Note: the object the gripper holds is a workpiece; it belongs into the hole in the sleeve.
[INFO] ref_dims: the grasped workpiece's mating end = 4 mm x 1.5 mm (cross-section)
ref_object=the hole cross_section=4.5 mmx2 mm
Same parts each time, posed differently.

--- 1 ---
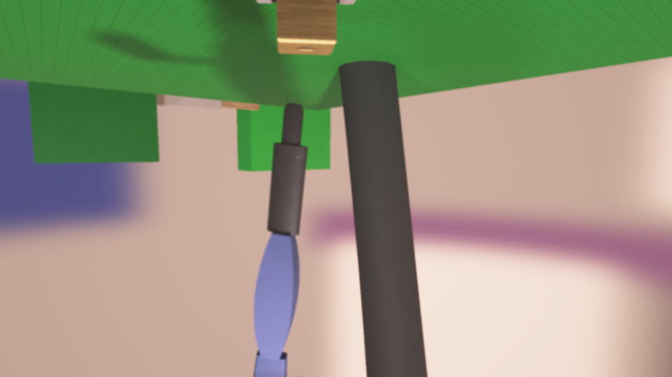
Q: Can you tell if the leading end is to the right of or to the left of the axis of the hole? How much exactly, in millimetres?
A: 2.4 mm left
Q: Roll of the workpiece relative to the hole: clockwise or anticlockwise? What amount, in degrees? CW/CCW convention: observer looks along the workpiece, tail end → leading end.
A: 13.2° anticlockwise
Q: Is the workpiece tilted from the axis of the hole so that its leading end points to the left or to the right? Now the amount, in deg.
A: 6.2° right
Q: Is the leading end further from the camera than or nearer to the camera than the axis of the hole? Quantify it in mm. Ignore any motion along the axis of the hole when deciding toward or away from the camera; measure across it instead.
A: 2.9 mm nearer
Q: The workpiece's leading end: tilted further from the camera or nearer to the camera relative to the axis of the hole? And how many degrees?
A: 8.0° nearer
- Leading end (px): (294, 103)
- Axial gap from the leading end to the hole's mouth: 11.1 mm

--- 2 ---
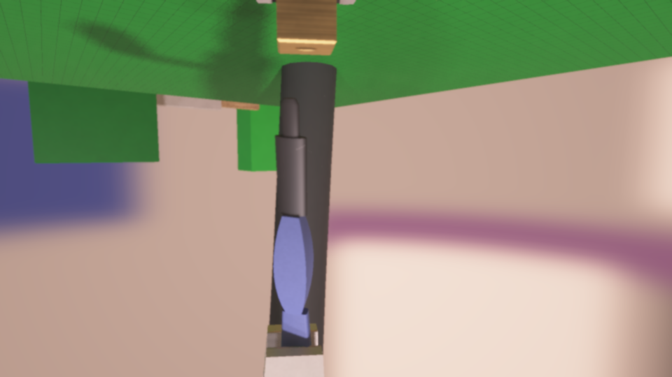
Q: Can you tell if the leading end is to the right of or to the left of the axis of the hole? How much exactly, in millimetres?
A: 3.4 mm left
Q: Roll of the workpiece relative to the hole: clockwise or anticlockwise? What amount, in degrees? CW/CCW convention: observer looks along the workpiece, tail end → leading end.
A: 18.2° anticlockwise
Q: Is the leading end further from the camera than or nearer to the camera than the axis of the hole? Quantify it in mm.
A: 0.1 mm nearer
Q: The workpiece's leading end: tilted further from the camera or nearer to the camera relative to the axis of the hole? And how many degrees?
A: 19.8° nearer
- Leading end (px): (289, 98)
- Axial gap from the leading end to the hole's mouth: 9.7 mm

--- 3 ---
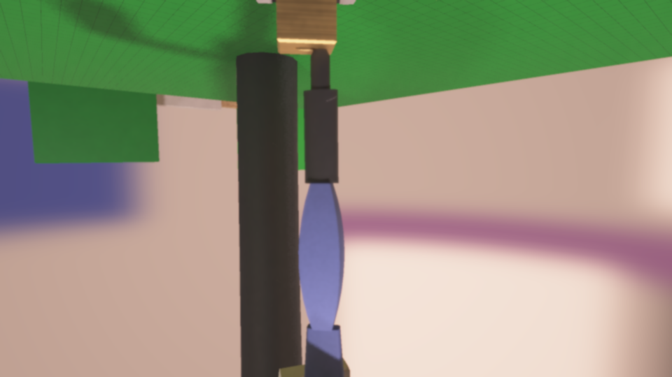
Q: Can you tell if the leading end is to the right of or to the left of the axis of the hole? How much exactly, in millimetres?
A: 2.8 mm right
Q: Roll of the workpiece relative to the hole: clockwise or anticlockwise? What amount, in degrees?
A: 16.8° anticlockwise
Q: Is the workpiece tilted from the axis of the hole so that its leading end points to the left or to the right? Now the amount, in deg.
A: 0.3° left
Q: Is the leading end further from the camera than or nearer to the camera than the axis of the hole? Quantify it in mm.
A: 0.2 mm nearer
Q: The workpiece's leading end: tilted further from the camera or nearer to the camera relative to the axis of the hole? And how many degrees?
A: 2.7° further
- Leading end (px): (319, 49)
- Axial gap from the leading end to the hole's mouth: 0.2 mm

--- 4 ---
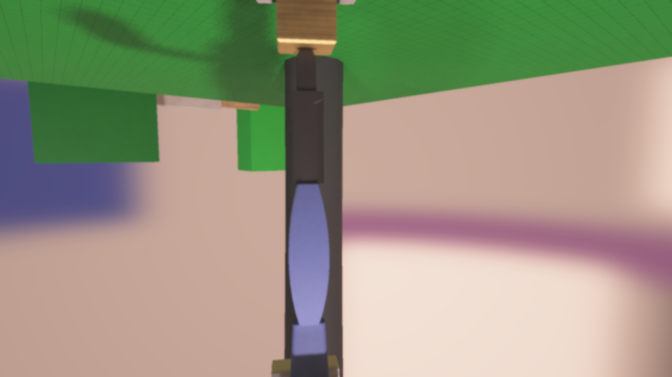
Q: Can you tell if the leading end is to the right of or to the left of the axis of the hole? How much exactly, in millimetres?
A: 0.0 mm
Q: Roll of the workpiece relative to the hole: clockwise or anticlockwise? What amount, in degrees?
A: 0.0°
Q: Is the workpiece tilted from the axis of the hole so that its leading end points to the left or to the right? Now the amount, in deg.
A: 0.0°
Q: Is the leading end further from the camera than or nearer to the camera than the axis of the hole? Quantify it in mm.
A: 0.0 mm
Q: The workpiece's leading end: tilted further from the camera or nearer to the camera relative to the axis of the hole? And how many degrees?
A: 0.0°
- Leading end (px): (306, 50)
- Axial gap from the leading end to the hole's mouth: 0.3 mm

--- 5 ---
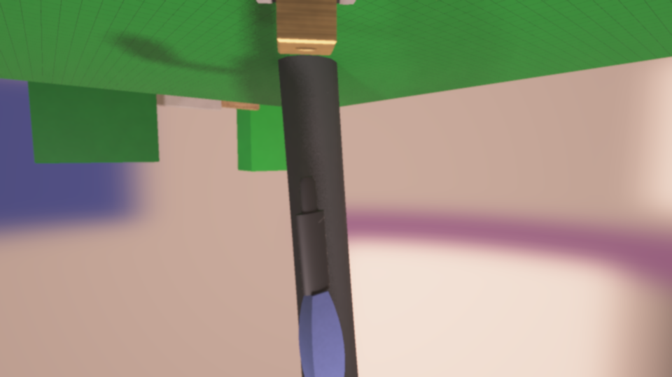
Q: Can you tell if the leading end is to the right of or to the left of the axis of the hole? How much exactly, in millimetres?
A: 0.1 mm left
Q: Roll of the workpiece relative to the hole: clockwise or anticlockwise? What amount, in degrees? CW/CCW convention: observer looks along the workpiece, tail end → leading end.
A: 23.4° clockwise
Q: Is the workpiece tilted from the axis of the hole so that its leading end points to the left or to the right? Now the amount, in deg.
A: 4.2° left
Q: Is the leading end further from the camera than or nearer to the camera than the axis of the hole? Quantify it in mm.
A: 4.0 mm further
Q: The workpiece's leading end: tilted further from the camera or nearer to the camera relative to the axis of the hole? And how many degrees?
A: 2.9° nearer
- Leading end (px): (306, 176)
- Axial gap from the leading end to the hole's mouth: 25.8 mm

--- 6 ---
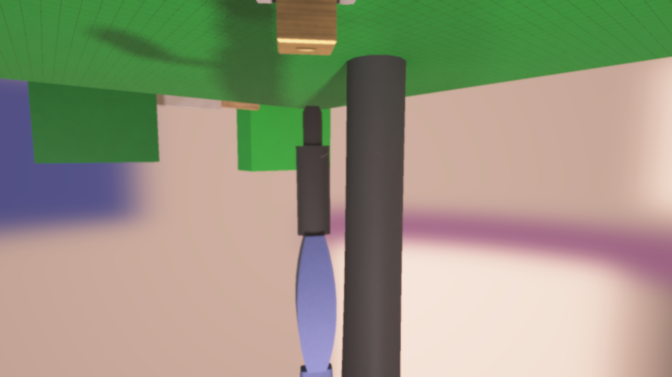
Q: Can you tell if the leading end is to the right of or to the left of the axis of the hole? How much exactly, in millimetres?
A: 1.2 mm right
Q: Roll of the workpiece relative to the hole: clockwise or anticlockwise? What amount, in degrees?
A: 1.7° clockwise
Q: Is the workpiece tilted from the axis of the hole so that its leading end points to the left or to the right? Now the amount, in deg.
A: 0.4° left
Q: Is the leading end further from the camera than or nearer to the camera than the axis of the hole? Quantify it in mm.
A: 0.1 mm further
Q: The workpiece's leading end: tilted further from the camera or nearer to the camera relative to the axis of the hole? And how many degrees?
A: 0.2° nearer
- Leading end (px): (312, 106)
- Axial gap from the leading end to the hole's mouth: 11.2 mm

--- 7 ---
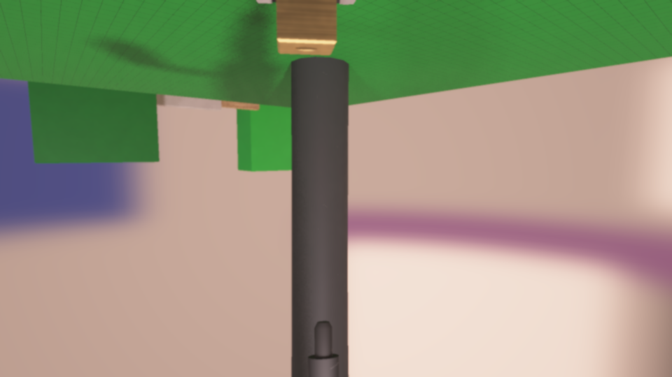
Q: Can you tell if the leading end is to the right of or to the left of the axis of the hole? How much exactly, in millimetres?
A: 3.1 mm right
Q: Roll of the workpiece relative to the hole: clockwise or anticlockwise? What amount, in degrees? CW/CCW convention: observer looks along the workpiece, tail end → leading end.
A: 2.0° anticlockwise
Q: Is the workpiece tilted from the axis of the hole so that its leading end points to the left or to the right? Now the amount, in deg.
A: 0.1° left
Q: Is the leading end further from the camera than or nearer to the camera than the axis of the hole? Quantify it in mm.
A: 1.8 mm further
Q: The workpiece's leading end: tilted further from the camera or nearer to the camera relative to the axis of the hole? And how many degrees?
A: 1.4° further
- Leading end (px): (323, 321)
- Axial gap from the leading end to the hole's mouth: 58.0 mm

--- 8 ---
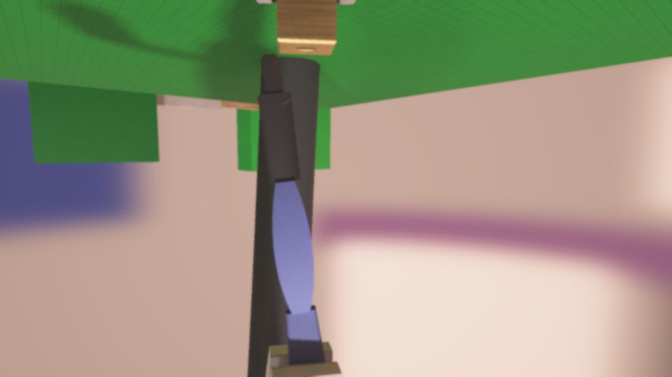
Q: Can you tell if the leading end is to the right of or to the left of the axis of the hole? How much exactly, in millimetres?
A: 7.4 mm left
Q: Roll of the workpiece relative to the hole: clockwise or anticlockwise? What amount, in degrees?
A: 0.9° clockwise
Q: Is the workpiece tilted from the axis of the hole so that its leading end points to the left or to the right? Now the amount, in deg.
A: 5.9° left
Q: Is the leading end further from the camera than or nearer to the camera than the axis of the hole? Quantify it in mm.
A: 3.8 mm further
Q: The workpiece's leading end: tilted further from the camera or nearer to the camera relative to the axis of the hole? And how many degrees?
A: 1.5° nearer
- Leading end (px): (269, 54)
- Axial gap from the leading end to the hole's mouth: 0.3 mm
